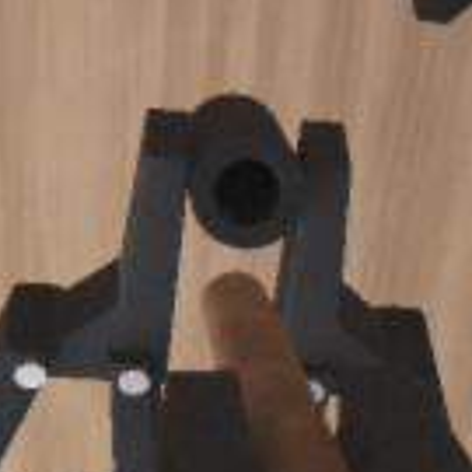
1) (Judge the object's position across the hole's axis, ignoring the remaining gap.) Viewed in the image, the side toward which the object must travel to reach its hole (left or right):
Right

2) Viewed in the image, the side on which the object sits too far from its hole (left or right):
Left

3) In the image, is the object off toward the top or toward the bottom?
Bottom

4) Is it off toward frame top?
No

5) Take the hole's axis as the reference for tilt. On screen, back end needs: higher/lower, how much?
Lower, 4°

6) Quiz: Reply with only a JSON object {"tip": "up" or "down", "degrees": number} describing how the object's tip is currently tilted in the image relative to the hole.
{"tip": "down", "degrees": 4}
